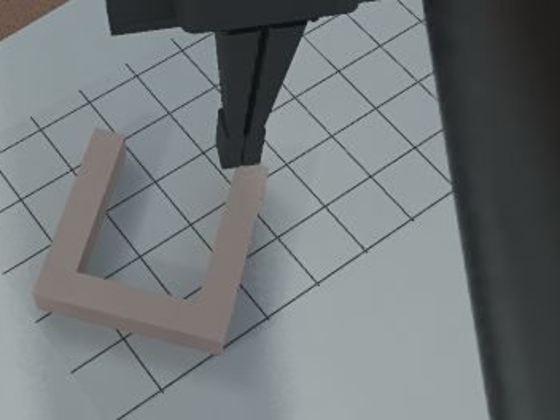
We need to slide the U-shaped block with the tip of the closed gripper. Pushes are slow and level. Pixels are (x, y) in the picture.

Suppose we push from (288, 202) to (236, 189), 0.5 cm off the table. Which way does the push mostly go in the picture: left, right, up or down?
left

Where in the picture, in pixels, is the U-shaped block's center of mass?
(150, 253)

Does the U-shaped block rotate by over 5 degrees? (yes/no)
yes
